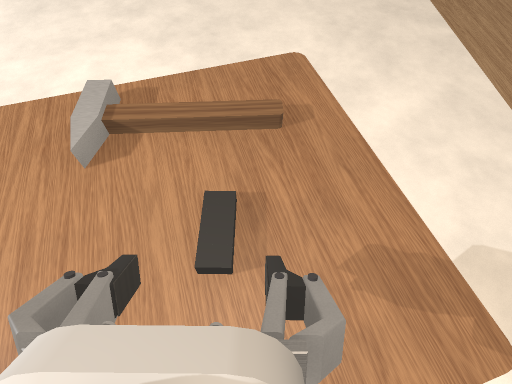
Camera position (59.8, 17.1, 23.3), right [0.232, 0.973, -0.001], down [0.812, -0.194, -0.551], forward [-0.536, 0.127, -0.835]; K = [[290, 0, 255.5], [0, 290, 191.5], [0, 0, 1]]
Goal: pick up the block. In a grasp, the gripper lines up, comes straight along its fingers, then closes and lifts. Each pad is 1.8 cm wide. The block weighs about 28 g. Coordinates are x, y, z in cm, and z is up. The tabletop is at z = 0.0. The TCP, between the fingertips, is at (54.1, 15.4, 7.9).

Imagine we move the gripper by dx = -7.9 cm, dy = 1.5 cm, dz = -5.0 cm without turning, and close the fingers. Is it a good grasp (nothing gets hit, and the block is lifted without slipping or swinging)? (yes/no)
no
